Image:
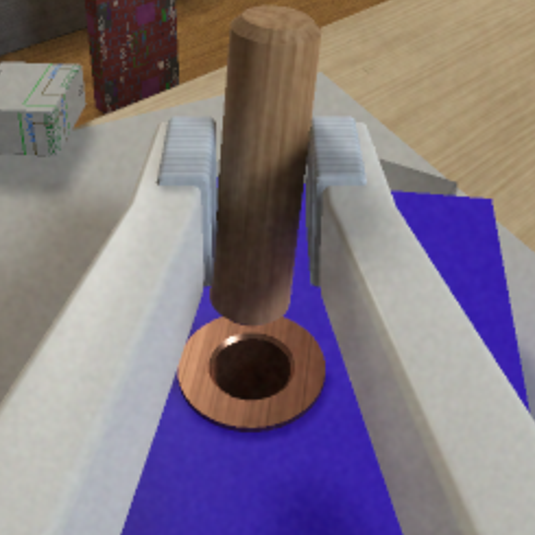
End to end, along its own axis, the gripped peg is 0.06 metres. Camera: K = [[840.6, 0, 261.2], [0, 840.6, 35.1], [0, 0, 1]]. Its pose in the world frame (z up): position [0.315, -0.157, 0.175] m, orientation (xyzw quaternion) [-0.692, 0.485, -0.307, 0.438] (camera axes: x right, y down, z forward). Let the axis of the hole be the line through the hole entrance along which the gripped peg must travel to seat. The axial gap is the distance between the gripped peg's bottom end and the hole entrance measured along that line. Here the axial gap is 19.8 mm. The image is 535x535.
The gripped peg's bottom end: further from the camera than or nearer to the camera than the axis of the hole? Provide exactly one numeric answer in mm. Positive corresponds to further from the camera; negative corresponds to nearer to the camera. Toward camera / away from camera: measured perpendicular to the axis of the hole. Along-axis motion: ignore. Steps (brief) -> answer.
Lower end at [249, 305], hole at [251, 365]
Gap along the axis ≈ 19.8 mm
Pushed straight in, it lands at [249, 379]
Its miss has a component of 14.2 px nearer to the camera
Scale that way ≈ 3.8 px/mm
Offset = 14.2 / 3.8 = 3.7 mm
So: -3.7
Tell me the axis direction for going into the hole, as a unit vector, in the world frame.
[0.00, 0.00, -1.00]
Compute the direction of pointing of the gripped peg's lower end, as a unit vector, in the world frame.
[-0.10, 0.05, -0.99]
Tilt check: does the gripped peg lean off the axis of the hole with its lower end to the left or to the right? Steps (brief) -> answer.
Lower end at [249, 305]
50 mm back along its center line: [271, 72]
If it were straight, that would be at [247, 80]
The difference has a component of 24.8 px to the right
At about 5.81 px/mm, that's 24.8 / 5.81 = 4.3 mm
Its top leans asin(4.3 / 50) = 5° that way, so its lower end points to the left
So: left
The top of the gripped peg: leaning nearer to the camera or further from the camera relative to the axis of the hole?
further
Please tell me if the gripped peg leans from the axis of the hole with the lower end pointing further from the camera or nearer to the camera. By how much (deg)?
4° nearer
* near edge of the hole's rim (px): [252, 396]
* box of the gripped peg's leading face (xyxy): [219, 286, 279, 326]
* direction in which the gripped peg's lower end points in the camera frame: [-0.08, 0.93, 0.36]
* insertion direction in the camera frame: [0.00, 0.90, 0.43]
